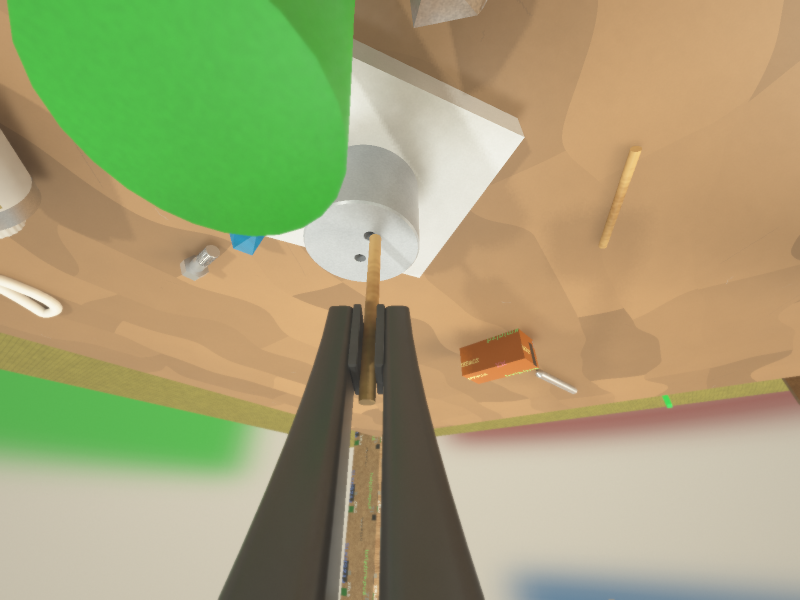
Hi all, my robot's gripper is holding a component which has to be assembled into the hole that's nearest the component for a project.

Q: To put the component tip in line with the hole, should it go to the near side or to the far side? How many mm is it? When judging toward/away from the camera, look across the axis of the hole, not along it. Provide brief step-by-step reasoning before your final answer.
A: Leading end at [375, 238], hole at [370, 236]
Gap along the axis ≈ 1.4 mm
Pushed straight in, it lands at [375, 235]
Its miss has a component of 1.5 px to the near side
Scale that way ≈ 2.04 px/mm
Offset = 1.5 / 2.04 = 0.7 mm
Answer: Far side, 0.7 mm

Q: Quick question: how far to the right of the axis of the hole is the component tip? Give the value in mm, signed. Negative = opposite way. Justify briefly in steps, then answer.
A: Leading end at [375, 238], hole at [370, 236]
Gap along the axis ≈ 1.4 mm
Pushed straight in, it lands at [375, 235]
Its miss has a component of 5.3 px right
Scale that way ≈ 2.85 px/mm
Offset = 5.3 / 2.85 = 1.9 mm
Answer: 1.9

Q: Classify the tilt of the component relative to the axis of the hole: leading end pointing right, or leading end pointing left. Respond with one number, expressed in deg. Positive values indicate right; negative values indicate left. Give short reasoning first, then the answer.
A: Leading end at [375, 238]
50 mm back along its center line: [368, 370]
If it were straight, that would be at [363, 376]
The difference has a component of 3.9 px right
At about 3.9 px/mm, that's 3.9 / 3.9 = 1.0 mm
Its back end leans asin(1.0 / 50) = 1° that way, so its leading end points left
Answer: -1

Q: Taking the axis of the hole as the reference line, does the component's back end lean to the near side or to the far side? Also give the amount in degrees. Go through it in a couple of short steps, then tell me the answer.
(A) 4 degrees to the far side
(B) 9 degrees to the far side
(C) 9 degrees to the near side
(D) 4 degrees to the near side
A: If it were straight, the component would be seen about 45° from end-on
It's seen about 41° from end-on
Its back end leans 45 - 41 = 4° to the near side, so its leading end points to the far side
Answer: D
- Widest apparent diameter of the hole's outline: 12 px
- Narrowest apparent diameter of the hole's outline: 9 px
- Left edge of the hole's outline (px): [364, 235]
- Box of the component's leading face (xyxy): [369, 234, 381, 242]
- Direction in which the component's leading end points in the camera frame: [-0.01, -0.78, 0.62]
